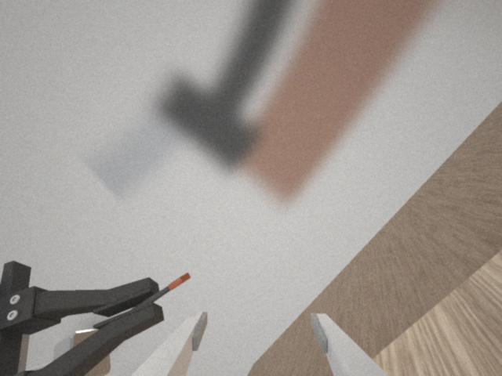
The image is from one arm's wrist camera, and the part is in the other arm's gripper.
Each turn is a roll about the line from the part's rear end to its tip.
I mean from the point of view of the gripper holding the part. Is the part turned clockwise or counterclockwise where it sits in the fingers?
clockwise
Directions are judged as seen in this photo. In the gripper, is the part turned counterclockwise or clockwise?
counterclockwise
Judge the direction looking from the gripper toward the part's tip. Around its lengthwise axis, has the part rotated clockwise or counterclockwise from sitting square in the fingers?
clockwise
